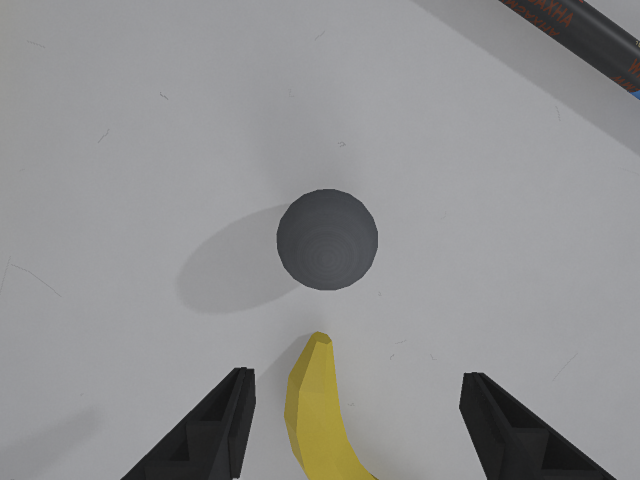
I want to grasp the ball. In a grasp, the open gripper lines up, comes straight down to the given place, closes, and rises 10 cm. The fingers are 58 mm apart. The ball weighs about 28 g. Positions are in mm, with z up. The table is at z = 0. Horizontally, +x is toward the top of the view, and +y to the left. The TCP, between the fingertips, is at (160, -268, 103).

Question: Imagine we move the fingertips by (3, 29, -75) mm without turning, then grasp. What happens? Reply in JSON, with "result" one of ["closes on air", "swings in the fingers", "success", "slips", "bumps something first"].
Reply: {"result": "bumps something first"}

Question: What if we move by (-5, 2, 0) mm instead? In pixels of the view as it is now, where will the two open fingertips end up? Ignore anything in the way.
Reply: (248, 400) and (450, 404)

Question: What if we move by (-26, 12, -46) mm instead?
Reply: (246, 365) and (392, 368)

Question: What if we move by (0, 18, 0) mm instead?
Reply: (191, 384) and (395, 389)

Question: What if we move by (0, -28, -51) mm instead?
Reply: (347, 302) and (497, 304)
